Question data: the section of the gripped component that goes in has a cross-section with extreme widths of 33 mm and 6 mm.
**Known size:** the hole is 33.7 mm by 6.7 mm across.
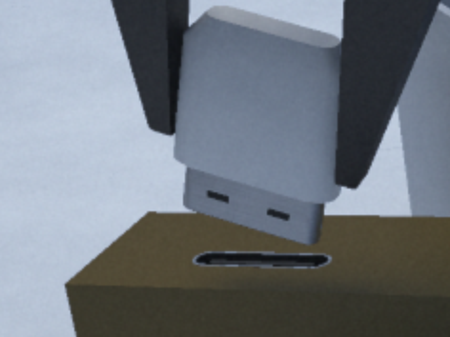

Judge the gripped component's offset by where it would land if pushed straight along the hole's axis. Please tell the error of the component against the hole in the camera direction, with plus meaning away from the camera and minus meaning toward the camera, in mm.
-12.5 mm
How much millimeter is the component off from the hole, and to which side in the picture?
0.8 mm to the left
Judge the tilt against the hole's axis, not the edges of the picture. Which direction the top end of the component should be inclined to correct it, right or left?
It should be inclined to the left.
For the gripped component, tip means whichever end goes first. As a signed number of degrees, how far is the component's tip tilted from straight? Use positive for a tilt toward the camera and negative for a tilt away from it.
-9°
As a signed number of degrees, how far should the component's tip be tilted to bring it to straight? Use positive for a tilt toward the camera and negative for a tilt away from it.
+9°
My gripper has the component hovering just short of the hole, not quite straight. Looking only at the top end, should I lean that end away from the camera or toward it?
Away from the camera.
